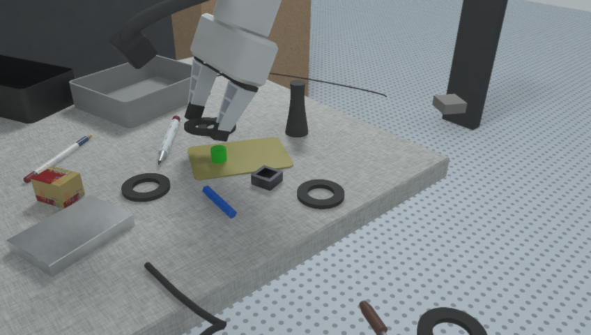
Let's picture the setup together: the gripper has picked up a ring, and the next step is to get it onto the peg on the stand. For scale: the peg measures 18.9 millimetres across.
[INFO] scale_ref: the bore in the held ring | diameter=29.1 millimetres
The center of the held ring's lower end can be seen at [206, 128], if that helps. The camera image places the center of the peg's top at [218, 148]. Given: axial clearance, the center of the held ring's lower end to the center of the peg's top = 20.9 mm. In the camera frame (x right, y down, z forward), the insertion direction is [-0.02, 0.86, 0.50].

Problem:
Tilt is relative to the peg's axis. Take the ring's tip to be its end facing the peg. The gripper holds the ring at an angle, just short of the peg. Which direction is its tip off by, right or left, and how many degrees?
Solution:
Left, 3 degrees
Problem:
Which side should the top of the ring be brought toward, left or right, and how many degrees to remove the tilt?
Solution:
Left, 3°
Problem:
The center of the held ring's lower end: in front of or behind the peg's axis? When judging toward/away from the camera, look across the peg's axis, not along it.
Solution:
Behind
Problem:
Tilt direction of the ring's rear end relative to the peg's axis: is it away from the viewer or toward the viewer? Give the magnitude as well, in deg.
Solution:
Away, 6°
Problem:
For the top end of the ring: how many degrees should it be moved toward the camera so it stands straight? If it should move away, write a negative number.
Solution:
+6°
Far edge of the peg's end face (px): [218, 145]
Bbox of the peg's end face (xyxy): [210, 145, 226, 152]
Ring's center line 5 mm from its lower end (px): [206, 124]
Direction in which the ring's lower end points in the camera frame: [-0.05, 0.91, 0.41]
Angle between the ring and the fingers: 20°
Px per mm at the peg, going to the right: 0.9
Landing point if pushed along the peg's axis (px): [207, 144]
